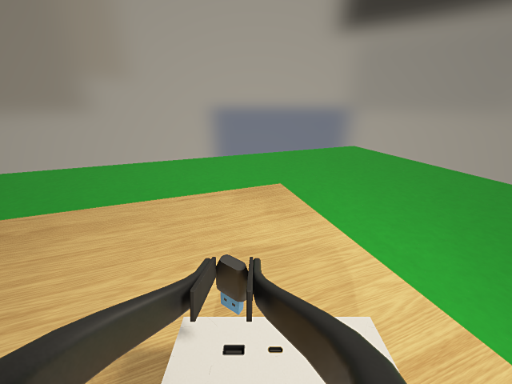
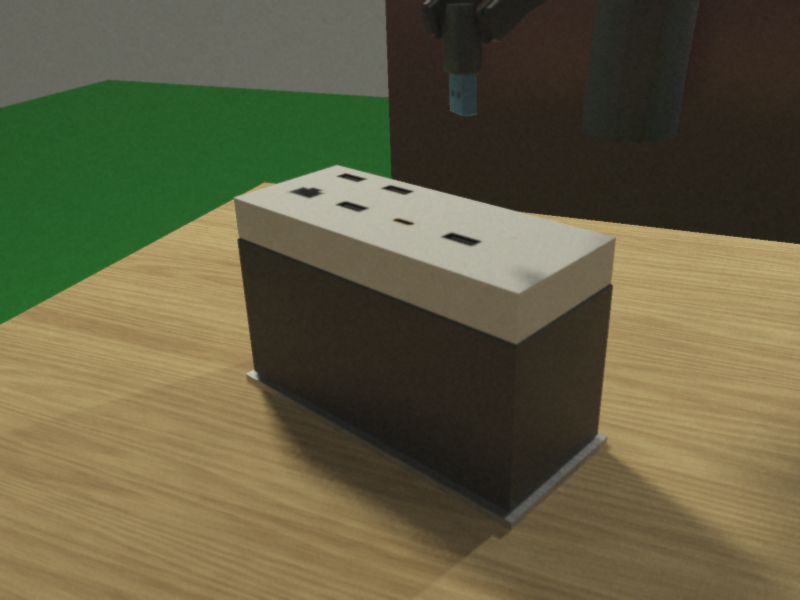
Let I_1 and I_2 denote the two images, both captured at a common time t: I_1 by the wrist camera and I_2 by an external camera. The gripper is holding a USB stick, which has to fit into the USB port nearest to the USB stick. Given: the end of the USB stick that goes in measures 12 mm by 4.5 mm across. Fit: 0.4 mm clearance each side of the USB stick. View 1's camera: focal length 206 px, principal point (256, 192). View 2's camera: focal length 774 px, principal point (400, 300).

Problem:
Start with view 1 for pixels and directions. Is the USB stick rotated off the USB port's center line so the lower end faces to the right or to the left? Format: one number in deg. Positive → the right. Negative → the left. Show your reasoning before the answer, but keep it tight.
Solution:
Lower end at (231, 306)
30 mm back along its center line: (232, 264)
If it were straight, that would be at (228, 262)
The difference has a component of 3.6 px to the right
At about 2.13 px/mm, that's 3.6 / 2.13 = 1.7 mm
Its tail end leans asin(1.7 / 30) = 3° that way, so its lower end points to the left
=> -3
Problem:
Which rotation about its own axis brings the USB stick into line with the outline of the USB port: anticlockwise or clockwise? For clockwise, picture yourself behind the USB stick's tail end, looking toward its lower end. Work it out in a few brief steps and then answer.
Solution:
Across its lower end, its midline runs from (223, 300) to (241, 312)
Matched to the USB port, that would run from (220, 305) to (243, 306)
So it's rolled about 31° clockwise
=> Anticlockwise
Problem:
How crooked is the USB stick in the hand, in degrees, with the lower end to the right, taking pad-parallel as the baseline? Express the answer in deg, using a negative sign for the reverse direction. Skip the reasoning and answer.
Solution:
-4
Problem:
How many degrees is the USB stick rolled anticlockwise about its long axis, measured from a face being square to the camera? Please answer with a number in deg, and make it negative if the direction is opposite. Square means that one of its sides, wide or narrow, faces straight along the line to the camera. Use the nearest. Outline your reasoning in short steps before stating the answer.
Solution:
Across its lower end, its midline runs from (223, 300) to (241, 312)
Square to the camera, that would run from (220, 306) to (243, 305)
So it's rolled about 36° clockwise
=> -36
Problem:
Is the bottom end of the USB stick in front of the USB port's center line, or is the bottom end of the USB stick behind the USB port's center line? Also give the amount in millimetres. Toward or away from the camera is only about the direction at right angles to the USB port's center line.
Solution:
In front, 1.7 mm
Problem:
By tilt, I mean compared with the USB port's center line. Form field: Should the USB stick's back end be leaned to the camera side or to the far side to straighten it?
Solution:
The back end should be leaned 3° to the far side.
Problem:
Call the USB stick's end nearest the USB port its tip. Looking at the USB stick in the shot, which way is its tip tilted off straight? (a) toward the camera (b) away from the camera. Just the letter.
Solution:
b
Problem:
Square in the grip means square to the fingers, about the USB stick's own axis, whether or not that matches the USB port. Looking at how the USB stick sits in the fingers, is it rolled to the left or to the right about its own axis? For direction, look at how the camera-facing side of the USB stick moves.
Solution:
Left
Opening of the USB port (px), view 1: (233, 349)
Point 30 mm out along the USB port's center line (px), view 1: (231, 317)
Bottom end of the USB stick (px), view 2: (463, 112)
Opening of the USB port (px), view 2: (461, 239)
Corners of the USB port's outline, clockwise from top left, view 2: (441, 237), (451, 232), (481, 241), (471, 246)
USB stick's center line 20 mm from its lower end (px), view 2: (461, 44)
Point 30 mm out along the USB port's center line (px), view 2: (461, 149)
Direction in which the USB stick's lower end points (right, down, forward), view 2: [0.05, 0.92, 0.38]
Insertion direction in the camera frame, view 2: [0.03, 0.90, 0.44]
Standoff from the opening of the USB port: 41.0 mm
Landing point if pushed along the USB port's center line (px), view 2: (462, 237)
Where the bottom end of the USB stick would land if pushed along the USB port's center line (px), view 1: (235, 352)
